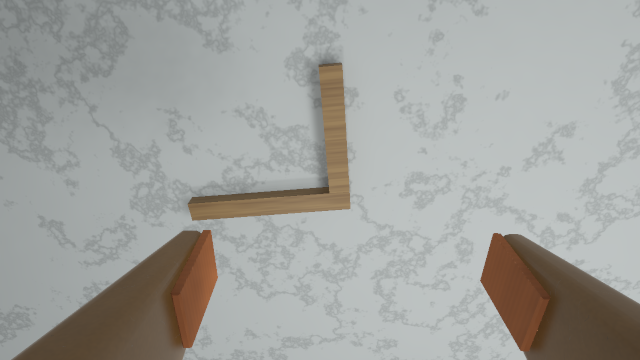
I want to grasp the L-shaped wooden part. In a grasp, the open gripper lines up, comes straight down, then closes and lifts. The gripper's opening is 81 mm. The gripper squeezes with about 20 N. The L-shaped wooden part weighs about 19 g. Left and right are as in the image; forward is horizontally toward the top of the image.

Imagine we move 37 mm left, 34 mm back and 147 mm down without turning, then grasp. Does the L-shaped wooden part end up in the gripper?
No

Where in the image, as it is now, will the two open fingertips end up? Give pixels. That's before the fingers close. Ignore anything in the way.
[223, 162] and [337, 163]

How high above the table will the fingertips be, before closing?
4 mm
